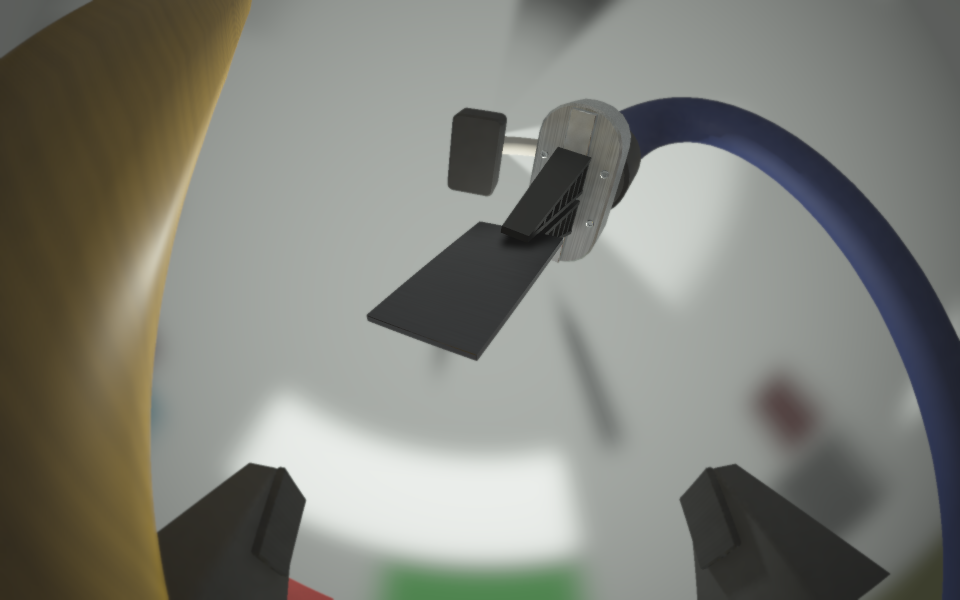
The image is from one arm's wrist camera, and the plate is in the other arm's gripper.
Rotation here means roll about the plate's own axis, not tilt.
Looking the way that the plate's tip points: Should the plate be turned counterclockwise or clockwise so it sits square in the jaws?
Counterclockwise
